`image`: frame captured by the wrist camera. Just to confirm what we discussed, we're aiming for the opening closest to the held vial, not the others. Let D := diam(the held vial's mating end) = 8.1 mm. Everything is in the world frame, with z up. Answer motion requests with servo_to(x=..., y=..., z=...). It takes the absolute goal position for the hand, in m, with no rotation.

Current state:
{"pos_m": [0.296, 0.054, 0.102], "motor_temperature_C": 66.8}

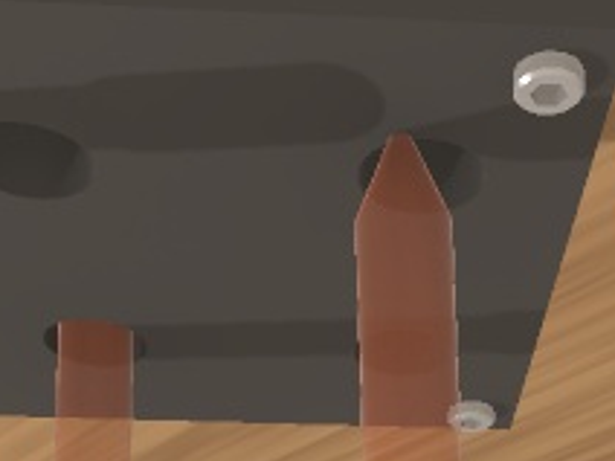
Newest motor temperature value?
66.8 C

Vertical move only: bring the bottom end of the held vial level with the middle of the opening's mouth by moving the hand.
servo_to(x=0.296, y=0.054, z=0.102)
